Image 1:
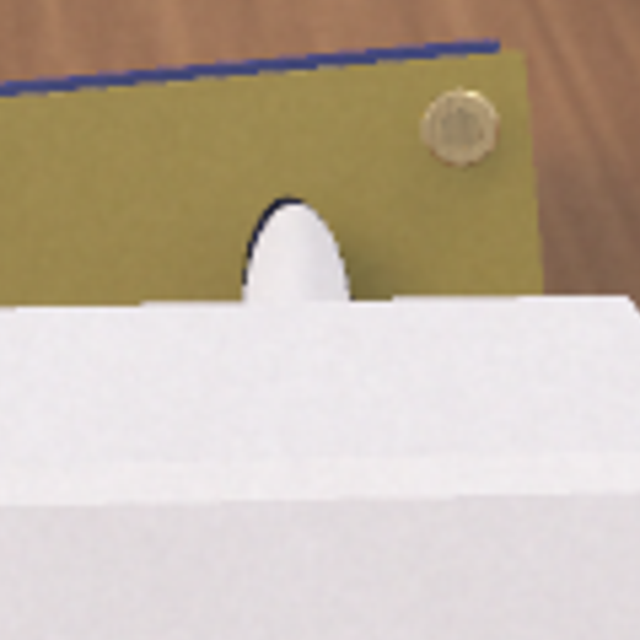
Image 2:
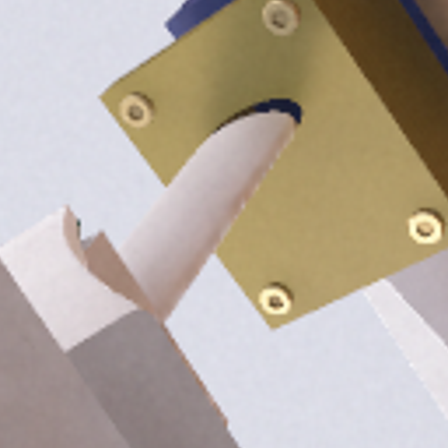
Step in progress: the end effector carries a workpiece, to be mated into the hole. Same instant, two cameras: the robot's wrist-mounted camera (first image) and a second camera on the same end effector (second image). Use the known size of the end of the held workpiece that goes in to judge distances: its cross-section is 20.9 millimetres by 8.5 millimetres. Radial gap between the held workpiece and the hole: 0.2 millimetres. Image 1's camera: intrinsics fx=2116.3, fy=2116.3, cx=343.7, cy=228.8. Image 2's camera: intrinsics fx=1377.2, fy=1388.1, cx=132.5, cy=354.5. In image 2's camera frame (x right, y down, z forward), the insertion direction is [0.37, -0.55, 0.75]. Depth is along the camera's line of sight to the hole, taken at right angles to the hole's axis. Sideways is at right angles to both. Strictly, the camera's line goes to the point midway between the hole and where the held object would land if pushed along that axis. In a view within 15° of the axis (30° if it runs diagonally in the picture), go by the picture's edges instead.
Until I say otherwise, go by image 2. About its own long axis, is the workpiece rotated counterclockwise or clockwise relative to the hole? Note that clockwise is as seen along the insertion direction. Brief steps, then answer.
Across its tip, its midline runs from [229, 124] to [255, 166]
Matched to the hole, that would run from [228, 124] to [257, 165]
So it's rolled about 4° clockwise
Answer: clockwise

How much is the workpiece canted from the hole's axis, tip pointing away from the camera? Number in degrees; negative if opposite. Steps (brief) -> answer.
If it were straight, the workpiece would be seen about 32° from end-on
It's seen about 30° from end-on
Its back end leans 32 - 30 = 2° toward the camera, so its tip points away from the camera
Answer: 2

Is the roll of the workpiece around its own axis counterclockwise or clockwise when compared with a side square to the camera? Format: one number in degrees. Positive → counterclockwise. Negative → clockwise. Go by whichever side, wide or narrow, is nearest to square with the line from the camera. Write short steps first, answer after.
Across its tip, its midline runs from [229, 124] to [255, 166]
Square to the camera, that would run from [222, 130] to [262, 160]
So it's rolled about 24° clockwise
Answer: -24
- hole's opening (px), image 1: [298, 330]
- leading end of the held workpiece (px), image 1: [297, 338]
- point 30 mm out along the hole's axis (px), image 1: [285, 398]
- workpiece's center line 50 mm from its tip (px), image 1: [296, 508]
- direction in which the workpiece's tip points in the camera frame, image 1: [-0.02, -0.13, 0.99]
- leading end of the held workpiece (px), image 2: [242, 145]
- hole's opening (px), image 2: [250, 134]
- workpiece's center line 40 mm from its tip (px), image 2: [159, 256]
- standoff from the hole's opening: 4.1 mm
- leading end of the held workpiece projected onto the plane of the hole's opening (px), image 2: [250, 134]
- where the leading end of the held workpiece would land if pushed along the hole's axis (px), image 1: [299, 330]

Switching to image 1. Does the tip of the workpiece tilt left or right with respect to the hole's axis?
left

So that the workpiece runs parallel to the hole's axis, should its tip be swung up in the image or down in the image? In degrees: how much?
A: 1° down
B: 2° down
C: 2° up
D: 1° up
B

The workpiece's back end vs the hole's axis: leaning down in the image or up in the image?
down
